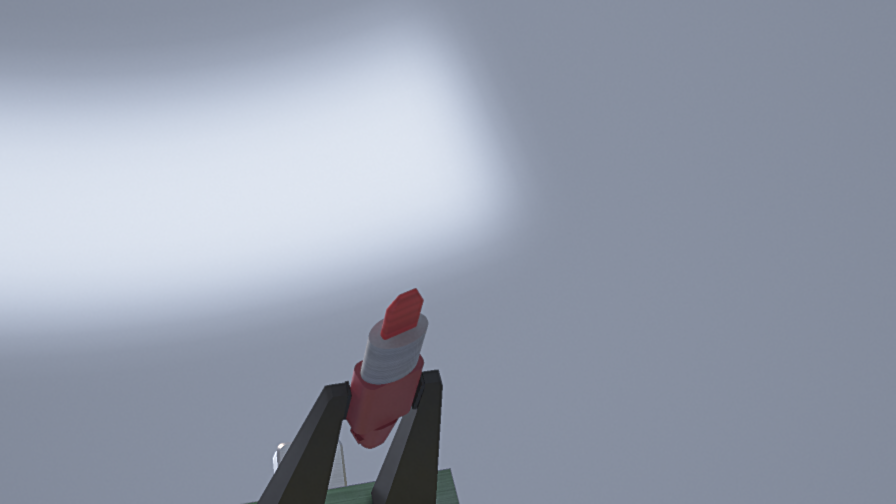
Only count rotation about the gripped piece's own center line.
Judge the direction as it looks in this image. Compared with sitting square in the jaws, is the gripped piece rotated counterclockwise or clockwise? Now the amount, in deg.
18 degrees counterclockwise
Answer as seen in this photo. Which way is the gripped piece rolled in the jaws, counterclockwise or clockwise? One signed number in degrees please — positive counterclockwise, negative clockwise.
18
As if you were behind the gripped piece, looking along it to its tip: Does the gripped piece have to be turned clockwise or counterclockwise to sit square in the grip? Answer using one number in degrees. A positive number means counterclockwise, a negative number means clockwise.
18
